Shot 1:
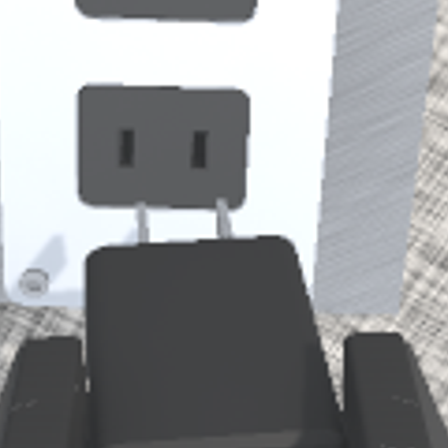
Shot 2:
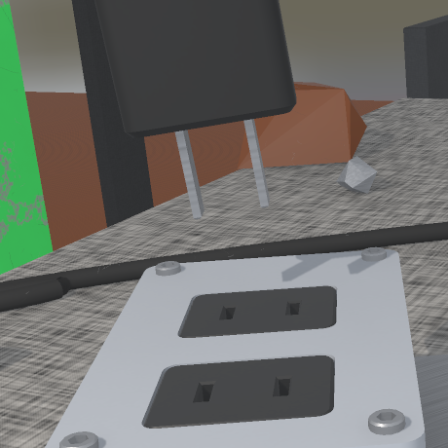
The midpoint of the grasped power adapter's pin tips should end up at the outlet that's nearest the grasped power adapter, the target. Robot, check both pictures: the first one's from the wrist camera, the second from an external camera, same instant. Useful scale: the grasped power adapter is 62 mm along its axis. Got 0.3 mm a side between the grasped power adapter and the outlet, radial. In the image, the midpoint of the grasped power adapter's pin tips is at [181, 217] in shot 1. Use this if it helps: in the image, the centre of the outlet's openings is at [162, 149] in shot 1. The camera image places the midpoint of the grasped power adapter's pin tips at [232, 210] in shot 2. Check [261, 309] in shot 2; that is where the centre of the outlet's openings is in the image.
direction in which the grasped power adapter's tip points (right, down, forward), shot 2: [0.15, 0.95, 0.27]

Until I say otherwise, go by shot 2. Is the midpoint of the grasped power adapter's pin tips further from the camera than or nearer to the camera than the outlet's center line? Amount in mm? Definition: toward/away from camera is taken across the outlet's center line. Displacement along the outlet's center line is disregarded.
further, 3 mm

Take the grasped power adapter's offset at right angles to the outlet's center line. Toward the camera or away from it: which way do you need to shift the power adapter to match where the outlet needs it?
Toward

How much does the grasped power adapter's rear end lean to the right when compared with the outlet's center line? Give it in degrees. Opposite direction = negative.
-5

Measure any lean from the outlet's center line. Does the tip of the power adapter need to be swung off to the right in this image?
No.
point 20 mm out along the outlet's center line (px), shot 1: [159, 205]

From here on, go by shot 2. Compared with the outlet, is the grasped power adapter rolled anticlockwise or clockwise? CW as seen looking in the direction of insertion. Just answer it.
anticlockwise
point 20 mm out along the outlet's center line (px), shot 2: [250, 211]
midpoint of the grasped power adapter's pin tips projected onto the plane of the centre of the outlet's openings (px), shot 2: [243, 307]

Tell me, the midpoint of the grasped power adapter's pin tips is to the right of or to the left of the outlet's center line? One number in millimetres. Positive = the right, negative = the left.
-3

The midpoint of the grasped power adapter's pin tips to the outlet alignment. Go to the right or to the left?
right
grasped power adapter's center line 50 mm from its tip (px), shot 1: [212, 426]
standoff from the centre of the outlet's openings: 20 mm

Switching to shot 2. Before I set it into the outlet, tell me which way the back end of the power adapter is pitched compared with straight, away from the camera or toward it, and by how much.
Away from the camera by 4°

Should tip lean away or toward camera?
away
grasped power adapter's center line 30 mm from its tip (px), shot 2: [200, 52]
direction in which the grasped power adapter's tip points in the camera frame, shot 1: [-0.08, -0.54, 0.84]
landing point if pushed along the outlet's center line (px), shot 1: [182, 161]

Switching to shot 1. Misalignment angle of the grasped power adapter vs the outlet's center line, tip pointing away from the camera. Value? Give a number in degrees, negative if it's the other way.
-3

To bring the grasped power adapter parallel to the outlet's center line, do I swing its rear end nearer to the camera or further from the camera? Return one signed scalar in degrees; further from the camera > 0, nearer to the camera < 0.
-3
